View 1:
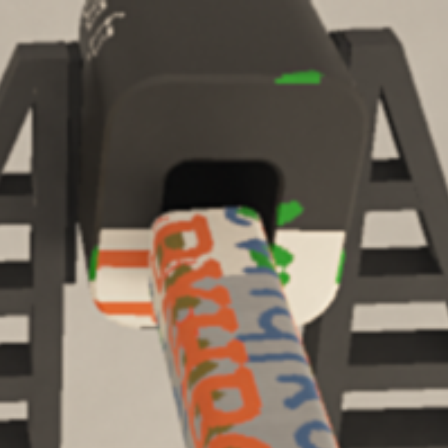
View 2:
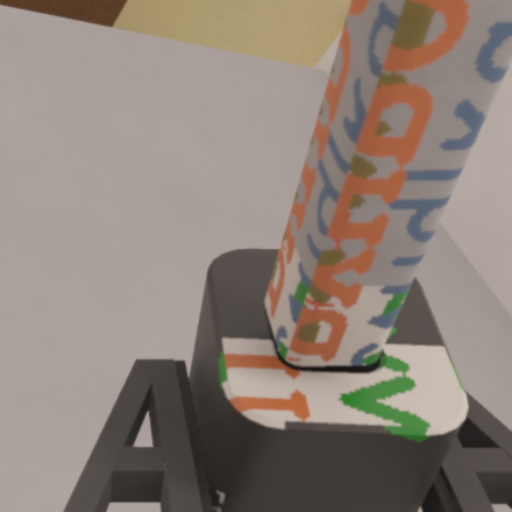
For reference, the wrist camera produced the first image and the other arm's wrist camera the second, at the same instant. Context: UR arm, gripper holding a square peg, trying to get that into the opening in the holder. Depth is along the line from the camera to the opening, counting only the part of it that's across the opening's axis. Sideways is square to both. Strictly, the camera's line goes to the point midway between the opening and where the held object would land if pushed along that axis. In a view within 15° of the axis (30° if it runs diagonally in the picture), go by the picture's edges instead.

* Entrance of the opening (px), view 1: (217,215)
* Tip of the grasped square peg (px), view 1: (203,257)
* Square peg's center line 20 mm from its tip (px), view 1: (242,392)
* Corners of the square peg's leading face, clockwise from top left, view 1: (151,213), (261,206), (253,298), (148,305)
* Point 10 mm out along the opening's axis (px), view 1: (235,271)
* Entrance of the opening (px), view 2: (323,331)
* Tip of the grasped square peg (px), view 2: (320,326)
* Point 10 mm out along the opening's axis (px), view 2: (346,255)
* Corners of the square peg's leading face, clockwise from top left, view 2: (261,291), (354,289), (384,364), (283,366)
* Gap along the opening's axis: 3.1 mm
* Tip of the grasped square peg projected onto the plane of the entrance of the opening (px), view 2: (313,348)
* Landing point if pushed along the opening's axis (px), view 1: (198,240)

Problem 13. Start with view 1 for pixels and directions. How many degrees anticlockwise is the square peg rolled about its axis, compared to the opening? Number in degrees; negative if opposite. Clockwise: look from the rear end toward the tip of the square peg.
5

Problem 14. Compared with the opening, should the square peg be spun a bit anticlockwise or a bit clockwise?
clockwise

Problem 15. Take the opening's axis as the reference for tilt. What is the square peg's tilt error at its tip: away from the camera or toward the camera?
The tip is off by 3° toward the camera.

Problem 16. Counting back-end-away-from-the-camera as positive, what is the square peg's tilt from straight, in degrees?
3 degrees

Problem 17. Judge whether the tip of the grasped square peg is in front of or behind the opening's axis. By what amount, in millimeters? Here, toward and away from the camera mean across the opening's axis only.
Behind, 1.7 mm

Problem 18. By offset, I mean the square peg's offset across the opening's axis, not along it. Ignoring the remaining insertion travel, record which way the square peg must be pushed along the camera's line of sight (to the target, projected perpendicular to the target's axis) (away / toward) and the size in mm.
Toward, 1.7 mm
